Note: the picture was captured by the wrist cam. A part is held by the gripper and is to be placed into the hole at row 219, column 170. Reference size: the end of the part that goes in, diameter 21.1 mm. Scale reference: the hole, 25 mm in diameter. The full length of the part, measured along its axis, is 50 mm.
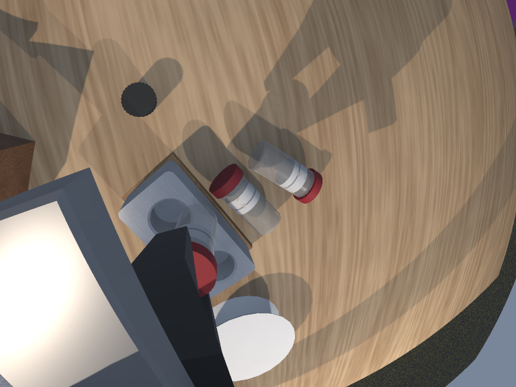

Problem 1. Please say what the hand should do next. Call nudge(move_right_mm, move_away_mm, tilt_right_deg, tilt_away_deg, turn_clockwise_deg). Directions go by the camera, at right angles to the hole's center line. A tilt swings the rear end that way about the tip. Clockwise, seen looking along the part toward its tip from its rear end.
nudge(-16.4, 5.4, 9, -1, 0)

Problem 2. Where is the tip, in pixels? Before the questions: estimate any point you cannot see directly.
[198, 220]

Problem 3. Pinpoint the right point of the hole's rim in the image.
[190, 220]

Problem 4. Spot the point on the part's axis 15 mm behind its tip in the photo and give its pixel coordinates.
[195, 233]

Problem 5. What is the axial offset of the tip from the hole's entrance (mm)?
12.2

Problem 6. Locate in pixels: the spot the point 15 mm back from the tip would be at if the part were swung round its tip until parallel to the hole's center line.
[199, 233]

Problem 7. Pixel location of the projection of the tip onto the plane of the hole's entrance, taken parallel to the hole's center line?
[197, 211]
